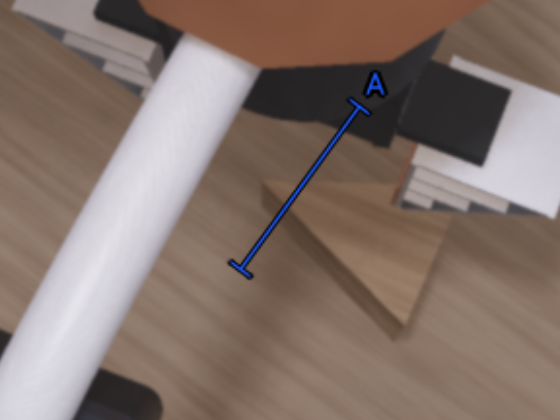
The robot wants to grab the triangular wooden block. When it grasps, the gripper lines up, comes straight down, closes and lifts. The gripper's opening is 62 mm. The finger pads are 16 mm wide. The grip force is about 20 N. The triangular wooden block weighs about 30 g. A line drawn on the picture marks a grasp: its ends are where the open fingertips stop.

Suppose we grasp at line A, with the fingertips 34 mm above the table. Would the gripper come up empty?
No
